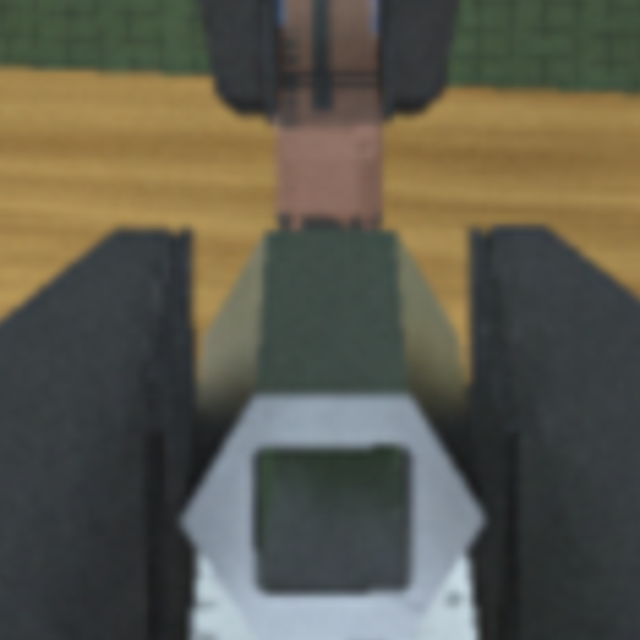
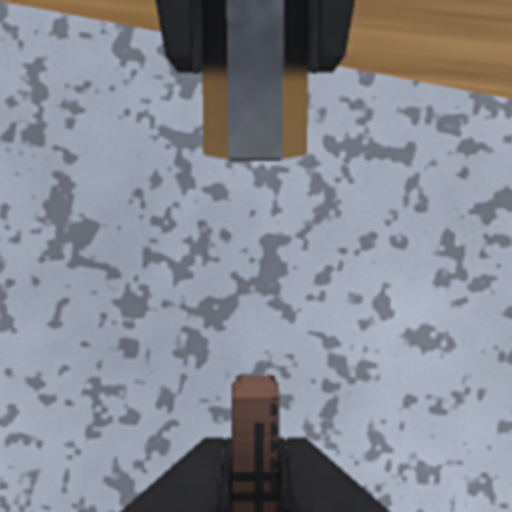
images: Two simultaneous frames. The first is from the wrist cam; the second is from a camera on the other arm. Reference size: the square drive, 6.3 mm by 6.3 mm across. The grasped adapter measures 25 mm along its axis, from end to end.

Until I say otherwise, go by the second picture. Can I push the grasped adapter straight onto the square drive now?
Yes. It's lined up and straight, so push it straight on.
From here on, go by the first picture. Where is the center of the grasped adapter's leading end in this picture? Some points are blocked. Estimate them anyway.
[331, 333]
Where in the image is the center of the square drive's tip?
[330, 185]
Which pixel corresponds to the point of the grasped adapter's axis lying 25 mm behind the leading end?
[332, 516]
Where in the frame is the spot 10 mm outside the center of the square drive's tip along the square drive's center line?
[330, 232]
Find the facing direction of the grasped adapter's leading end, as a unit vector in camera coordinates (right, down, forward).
[-0.01, -0.28, 0.96]
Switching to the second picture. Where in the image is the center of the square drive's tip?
[255, 379]
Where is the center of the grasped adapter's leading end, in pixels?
[255, 157]
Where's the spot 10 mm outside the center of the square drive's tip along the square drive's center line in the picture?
[255, 304]
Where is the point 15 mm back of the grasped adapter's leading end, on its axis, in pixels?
[255, 25]
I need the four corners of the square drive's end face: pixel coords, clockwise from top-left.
[236, 373], [274, 373], [275, 384], [235, 384]
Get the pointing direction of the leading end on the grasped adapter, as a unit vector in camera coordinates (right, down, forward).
[0.00, 0.94, 0.34]
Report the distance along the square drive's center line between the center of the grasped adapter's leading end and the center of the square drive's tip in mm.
28.4 mm
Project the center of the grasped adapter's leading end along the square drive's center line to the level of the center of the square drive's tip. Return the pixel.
[255, 379]
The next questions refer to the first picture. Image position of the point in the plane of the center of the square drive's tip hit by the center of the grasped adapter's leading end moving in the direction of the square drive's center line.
[330, 185]
